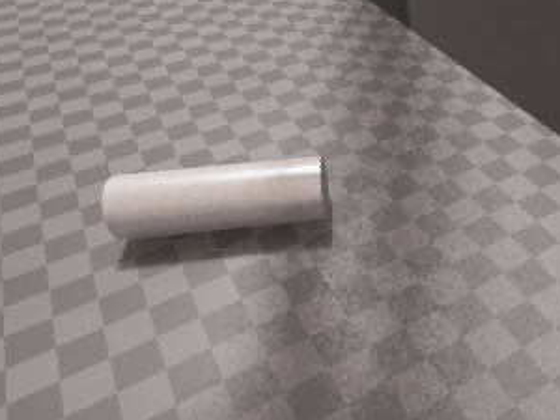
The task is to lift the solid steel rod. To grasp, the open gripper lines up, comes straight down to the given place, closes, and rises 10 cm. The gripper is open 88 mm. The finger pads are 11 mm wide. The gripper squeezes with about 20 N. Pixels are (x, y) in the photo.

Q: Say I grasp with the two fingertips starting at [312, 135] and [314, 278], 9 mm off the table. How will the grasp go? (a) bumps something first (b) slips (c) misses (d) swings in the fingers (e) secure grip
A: e
